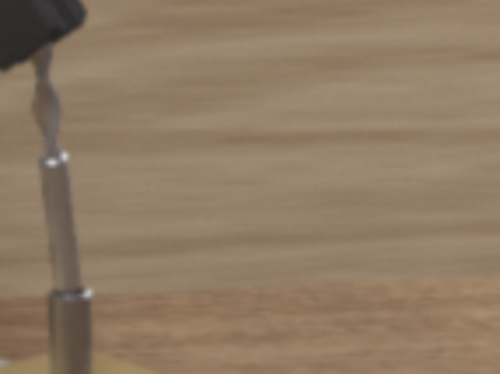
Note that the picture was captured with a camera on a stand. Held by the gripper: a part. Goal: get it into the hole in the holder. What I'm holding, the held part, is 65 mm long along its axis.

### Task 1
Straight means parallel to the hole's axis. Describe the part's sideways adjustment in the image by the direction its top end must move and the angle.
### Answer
Right, 5.1°
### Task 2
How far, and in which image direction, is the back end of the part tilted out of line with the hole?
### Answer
5.1° to the left
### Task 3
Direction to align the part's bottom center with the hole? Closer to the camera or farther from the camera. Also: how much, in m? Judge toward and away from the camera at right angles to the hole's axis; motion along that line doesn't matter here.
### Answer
Hard to tell from this view: probably between 0.0030 m closer and 0.0080 m farther. I'd look again from closer, or from another side.
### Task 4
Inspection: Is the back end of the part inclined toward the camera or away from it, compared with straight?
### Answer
The back end is inclined 11.9° toward the camera.
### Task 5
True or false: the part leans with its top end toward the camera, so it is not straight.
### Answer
True
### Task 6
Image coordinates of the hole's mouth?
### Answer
(69, 290)
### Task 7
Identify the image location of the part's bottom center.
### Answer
(68, 287)
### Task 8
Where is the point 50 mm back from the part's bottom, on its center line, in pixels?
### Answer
(39, 57)
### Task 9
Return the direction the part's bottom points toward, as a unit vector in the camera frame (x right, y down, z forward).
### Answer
[0.14, 0.89, 0.43]
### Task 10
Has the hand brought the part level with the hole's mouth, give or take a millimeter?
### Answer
yes
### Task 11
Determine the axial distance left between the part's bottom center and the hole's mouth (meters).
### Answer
0.0006 m
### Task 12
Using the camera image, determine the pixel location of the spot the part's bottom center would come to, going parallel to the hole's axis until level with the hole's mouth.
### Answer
(68, 290)
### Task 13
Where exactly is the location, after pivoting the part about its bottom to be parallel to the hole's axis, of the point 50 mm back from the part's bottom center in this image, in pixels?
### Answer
(63, 39)
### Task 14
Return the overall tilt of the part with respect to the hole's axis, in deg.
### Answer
12.9°
